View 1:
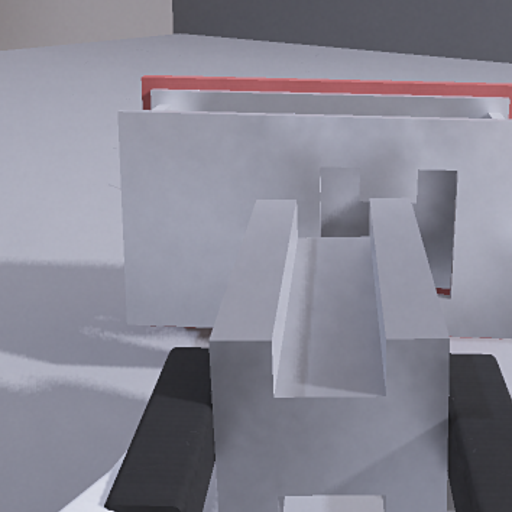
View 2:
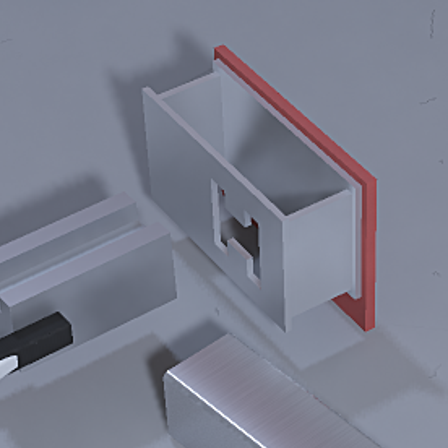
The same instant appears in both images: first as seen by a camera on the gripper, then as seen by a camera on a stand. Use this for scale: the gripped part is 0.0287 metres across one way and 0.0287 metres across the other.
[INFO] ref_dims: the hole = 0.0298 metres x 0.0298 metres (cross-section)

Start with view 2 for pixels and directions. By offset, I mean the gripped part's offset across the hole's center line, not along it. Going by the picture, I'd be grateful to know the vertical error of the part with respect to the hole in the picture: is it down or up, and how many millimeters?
Up, 8 mm

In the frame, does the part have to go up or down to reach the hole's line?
It has to go down in the frame.

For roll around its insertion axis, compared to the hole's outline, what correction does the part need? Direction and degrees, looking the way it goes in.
Clockwise 2°

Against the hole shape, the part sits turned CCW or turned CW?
CCW

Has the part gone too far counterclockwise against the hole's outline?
Yes

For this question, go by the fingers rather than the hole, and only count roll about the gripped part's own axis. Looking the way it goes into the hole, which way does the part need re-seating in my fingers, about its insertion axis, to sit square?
Clockwise

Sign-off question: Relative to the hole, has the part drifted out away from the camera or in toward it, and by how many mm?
Out away from the camera, 7 mm

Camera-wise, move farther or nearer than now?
Nearer

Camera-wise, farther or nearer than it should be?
Farther
